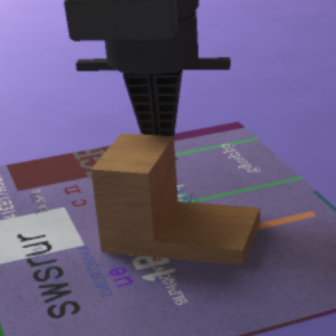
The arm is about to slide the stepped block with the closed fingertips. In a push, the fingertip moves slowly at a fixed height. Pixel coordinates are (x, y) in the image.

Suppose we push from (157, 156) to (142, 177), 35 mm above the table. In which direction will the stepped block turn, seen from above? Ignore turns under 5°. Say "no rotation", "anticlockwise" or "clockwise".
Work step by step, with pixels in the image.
In the image, it goes mostly down.
The center of mass is at (153, 202). Projected to the push's height, it's at (152, 189).
The push's line passes left of the center of mass.
Pushing down, left of the center of mass, turns it counterclockwise.
Answer: anticlockwise
